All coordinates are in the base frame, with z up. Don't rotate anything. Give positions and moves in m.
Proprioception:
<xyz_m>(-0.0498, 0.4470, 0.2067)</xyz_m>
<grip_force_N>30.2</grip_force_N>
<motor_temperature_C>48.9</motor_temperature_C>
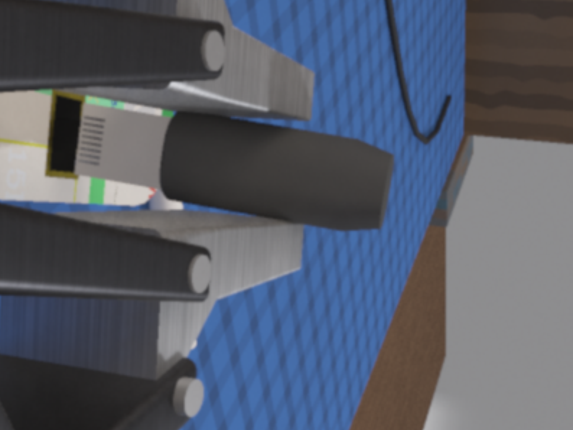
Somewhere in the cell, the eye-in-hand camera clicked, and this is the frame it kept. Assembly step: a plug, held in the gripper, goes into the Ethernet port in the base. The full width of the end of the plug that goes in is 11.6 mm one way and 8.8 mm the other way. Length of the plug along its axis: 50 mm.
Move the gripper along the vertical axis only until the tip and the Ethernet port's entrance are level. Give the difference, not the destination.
(0.0000, 0.0000, -0.0048)

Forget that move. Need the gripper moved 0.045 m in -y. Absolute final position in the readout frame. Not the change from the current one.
(-0.0498, 0.4020, 0.2067)
